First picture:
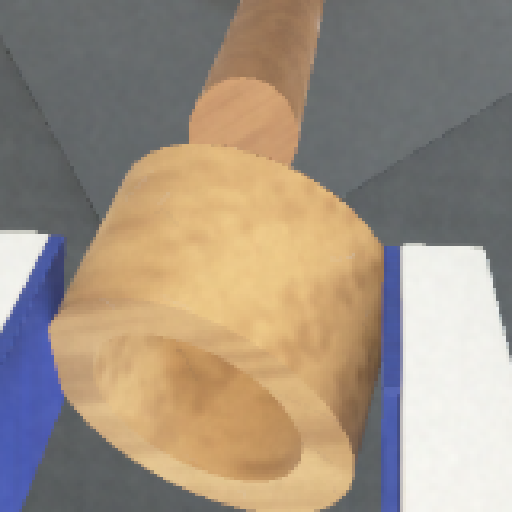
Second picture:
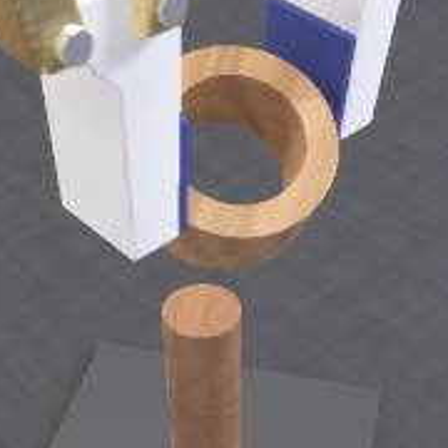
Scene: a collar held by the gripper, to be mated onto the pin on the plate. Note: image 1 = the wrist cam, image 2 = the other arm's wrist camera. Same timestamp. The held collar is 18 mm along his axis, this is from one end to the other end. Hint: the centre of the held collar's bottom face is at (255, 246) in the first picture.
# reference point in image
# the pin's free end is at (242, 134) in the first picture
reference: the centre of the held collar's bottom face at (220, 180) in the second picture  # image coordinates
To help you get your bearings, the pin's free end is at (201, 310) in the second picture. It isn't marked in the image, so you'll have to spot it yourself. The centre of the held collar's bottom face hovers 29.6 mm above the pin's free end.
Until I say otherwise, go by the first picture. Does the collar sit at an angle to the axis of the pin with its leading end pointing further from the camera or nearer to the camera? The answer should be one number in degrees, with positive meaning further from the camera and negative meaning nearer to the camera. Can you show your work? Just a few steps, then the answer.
Leading end at (255, 246)
10 mm back along its center line: (223, 333)
If it were straight, that would be at (243, 296)
The difference has a component of 50.5 px further from the camera
At about 9.37 px/mm, that's 50.5 / 9.37 = 5.4 mm
Its back end leans asin(5.4 / 10) = 33° that way, so its leading end points nearer to the camera
So: -33
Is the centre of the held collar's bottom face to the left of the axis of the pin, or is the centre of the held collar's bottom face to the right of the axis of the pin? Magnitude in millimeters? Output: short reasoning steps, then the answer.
Leading end at (255, 246), pin at (242, 134)
Gap along the axis ≈ 29.6 mm
Pushed straight on, it lands at (280, 136)
Its miss has a component of 36.8 px to the right
Scale that way ≈ 6.74 px/mm
Offset = 36.8 / 6.74 = 5.5 mm
So: 5.5 mm right
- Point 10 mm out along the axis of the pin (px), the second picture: (200, 273)
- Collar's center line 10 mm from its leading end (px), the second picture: (229, 157)
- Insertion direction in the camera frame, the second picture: [0.02, 0.75, 0.67]
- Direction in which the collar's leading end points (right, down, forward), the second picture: [-0.14, 0.27, 0.95]
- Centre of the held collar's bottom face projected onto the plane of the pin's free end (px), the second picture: (221, 297)
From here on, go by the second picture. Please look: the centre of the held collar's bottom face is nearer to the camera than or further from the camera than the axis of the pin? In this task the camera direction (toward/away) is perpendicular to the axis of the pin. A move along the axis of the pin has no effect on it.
Further
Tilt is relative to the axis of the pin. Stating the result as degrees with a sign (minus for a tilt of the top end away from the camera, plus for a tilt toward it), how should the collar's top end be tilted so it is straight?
-32°
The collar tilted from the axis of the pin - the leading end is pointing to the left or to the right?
Left
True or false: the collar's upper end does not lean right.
false
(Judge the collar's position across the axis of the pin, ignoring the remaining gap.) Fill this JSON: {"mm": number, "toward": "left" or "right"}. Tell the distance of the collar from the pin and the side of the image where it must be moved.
{"mm": 4.2, "toward": "left"}
